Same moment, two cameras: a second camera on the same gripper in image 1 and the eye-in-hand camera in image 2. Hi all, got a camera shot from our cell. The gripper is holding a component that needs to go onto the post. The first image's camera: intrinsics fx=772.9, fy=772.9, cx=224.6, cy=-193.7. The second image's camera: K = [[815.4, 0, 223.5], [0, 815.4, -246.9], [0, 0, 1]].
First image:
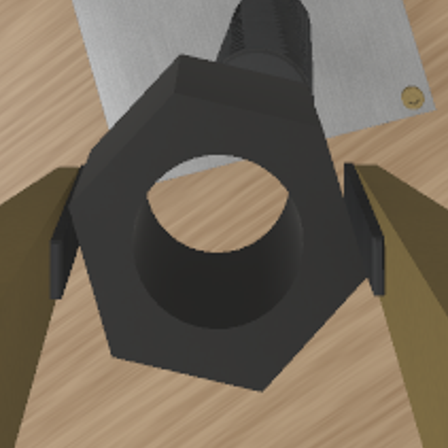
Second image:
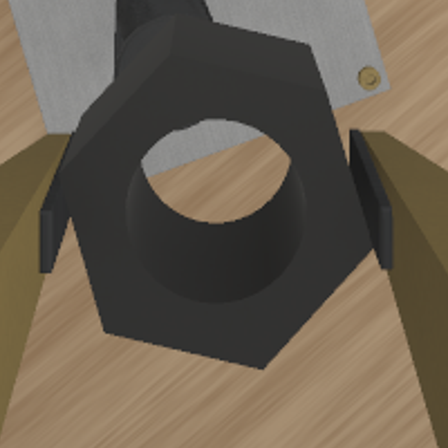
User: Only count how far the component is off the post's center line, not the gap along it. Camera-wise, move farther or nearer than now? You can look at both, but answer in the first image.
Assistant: Nearer

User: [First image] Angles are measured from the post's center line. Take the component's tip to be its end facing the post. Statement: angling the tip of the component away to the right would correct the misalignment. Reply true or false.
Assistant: true

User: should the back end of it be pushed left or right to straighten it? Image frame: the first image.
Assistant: left

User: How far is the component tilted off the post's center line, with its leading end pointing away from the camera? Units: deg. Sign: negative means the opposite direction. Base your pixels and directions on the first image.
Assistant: +2

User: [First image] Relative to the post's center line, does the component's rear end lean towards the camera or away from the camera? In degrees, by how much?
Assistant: Towards, 2°
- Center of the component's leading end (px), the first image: (217,178)
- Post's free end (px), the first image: (258,103)
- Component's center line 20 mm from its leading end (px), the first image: (217,240)
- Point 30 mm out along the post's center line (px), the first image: (249,165)
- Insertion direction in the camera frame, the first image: [0.10, 0.02, 0.99]
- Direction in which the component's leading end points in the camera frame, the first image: [-0.01, 0.04, 1.00]
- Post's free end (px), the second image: (171,75)
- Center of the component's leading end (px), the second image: (215,145)
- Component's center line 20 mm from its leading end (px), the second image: (216,209)
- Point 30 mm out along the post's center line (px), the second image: (182,135)
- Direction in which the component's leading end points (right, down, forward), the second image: [-0.01, 0.04, 1.00]
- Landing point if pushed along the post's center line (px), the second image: (196,72)
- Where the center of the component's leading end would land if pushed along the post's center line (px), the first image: (235,104)

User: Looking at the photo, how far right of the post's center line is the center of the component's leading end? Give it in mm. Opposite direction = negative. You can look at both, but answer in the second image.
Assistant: +5

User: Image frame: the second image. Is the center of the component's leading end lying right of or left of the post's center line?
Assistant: Right
